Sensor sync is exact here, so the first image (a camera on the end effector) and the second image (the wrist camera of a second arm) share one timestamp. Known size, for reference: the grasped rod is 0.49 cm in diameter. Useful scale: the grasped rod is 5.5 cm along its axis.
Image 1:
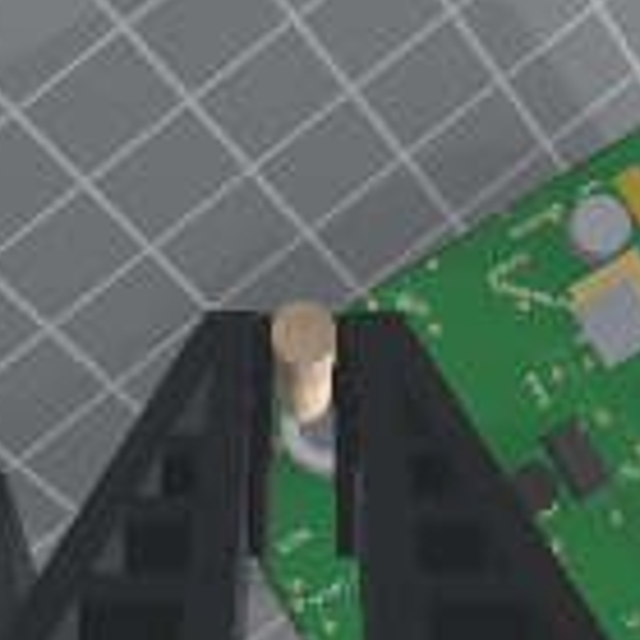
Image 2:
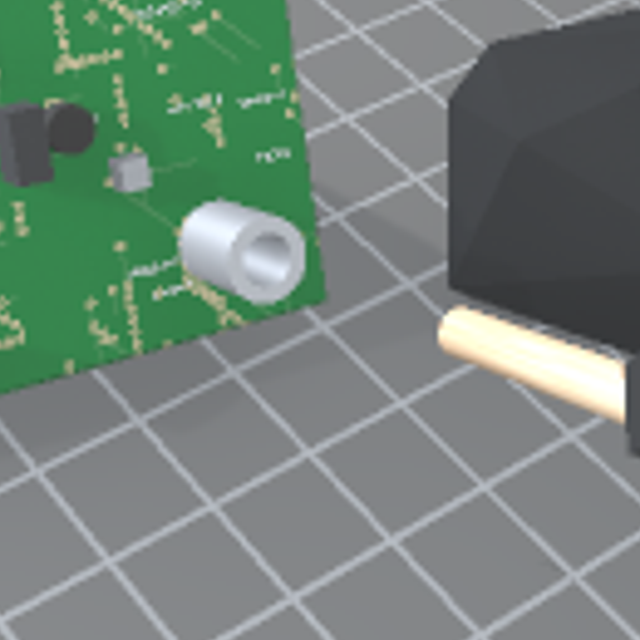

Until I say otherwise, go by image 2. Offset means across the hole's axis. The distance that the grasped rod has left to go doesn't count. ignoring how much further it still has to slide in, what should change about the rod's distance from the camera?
make it closer
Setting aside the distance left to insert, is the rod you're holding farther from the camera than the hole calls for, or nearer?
Farther
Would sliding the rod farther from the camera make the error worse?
Yes
